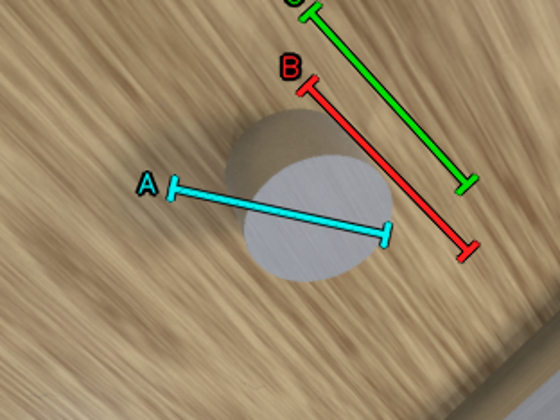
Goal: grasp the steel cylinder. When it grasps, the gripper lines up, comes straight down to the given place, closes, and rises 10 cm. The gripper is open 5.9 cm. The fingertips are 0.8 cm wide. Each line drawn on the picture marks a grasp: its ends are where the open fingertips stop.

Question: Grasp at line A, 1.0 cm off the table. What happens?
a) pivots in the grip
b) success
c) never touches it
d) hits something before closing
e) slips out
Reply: b
